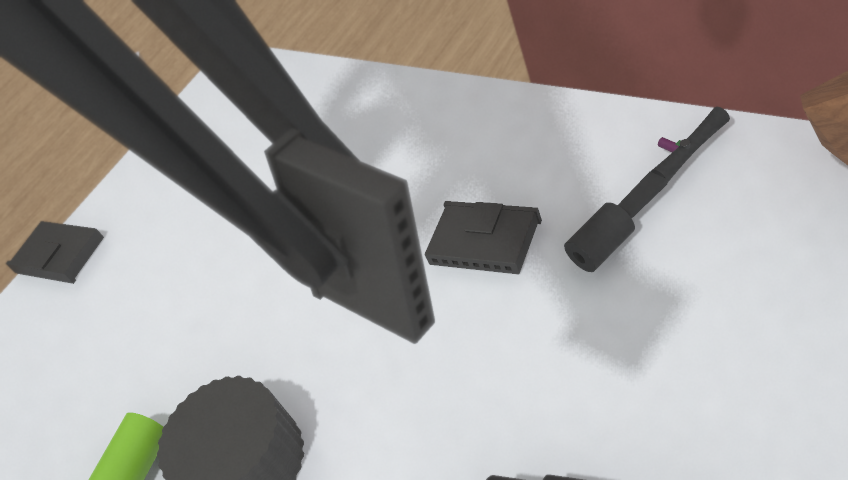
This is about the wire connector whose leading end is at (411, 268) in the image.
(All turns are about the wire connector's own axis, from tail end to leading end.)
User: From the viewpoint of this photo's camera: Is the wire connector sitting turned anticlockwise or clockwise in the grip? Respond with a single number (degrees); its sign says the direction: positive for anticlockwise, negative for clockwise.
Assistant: -6

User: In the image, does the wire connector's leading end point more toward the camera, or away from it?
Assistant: toward
